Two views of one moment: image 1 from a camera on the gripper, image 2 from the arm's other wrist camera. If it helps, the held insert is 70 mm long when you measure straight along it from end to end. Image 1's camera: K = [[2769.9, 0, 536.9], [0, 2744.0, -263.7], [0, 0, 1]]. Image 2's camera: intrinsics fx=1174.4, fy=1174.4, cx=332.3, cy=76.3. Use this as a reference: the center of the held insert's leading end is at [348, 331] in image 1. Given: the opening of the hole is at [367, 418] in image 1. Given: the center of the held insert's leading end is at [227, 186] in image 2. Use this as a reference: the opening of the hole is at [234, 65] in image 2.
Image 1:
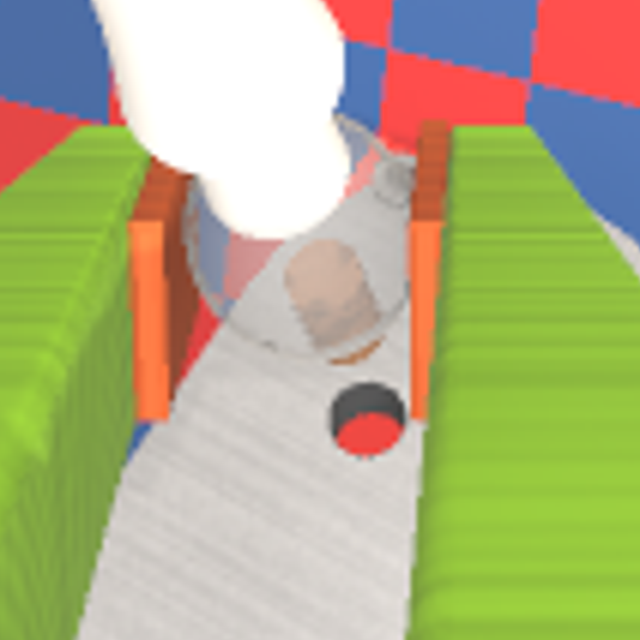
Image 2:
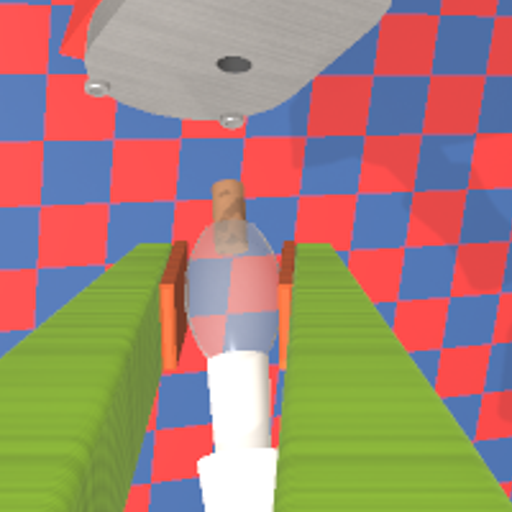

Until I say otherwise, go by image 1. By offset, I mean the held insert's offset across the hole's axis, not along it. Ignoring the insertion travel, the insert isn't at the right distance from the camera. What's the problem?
It's too close to the camera.
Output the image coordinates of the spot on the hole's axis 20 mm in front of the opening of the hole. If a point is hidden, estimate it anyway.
[352, 312]
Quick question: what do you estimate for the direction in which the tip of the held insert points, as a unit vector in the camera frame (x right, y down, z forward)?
[0.10, 0.53, 0.84]
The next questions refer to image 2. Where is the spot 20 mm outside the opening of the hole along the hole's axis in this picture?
[228, 179]
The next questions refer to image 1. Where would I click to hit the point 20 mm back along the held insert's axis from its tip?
[296, 215]
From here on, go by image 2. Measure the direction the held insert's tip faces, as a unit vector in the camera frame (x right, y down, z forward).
[-0.10, -0.86, 0.50]
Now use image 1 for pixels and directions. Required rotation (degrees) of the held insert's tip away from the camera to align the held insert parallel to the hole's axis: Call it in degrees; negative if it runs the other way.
-1
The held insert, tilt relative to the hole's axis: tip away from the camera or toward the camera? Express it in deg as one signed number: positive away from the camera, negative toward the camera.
1
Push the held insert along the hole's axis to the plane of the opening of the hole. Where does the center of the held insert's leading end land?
[365, 447]
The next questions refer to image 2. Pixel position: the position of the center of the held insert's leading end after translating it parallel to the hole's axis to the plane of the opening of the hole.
[233, 58]
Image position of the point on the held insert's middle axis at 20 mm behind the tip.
[235, 313]
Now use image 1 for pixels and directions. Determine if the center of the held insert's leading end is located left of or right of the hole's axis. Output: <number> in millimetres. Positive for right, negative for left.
-0.4
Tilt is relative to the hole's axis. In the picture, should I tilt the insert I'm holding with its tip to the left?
Yes
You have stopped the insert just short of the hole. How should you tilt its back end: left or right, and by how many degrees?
Right, 6°
